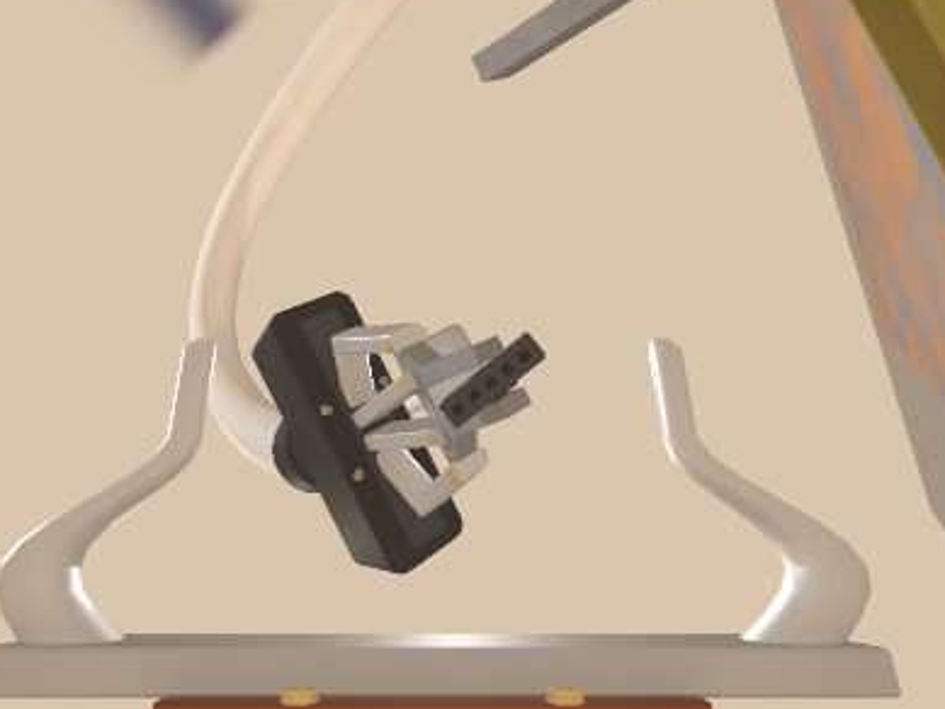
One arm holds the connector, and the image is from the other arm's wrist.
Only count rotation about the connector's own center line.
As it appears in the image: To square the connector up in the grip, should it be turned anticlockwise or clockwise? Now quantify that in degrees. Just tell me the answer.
13° clockwise
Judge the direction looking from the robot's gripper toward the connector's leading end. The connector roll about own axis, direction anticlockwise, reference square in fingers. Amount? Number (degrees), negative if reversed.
-13
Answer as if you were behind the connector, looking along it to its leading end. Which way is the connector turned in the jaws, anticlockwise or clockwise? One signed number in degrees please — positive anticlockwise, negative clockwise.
-13
